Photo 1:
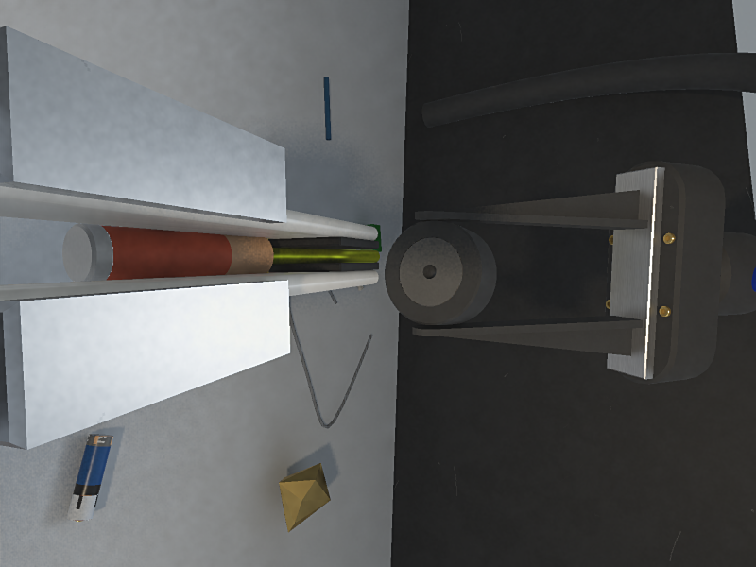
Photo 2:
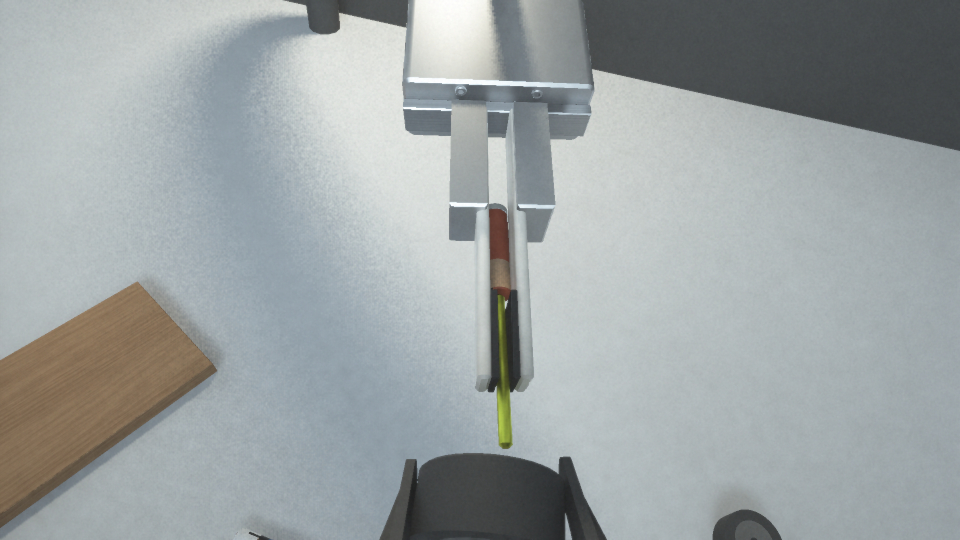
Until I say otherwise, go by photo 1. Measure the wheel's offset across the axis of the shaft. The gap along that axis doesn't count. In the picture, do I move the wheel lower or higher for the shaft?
Move it higher in the picture.
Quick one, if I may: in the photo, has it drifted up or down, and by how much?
Down, 7 mm
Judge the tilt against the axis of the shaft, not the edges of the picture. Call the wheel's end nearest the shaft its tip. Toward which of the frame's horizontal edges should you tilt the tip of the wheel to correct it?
Toward the bottom edge
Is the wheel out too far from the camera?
No
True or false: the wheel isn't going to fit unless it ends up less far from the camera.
False
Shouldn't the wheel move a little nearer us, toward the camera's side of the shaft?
No
